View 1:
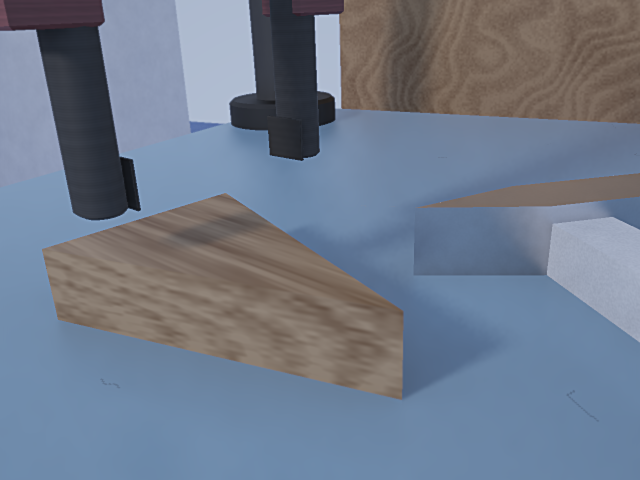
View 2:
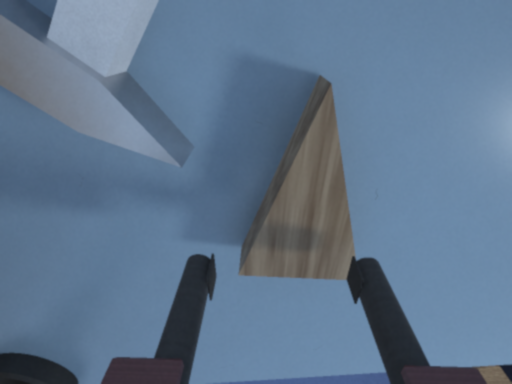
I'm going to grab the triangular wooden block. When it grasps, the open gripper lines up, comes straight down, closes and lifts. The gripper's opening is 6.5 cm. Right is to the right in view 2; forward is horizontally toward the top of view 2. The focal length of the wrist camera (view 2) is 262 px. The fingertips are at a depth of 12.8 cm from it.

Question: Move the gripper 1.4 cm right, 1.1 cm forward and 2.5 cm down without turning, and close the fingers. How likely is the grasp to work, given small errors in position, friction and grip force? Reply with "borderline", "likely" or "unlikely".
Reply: likely

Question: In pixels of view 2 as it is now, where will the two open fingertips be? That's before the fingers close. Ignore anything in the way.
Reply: [246, 217] and [366, 219]
